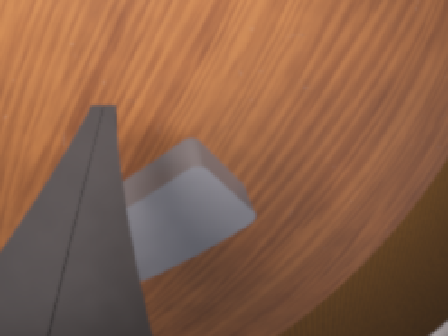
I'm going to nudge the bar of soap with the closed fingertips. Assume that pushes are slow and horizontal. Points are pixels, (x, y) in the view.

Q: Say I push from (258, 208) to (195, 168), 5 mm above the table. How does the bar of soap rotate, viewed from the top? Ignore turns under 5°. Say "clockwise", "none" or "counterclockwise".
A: counterclockwise
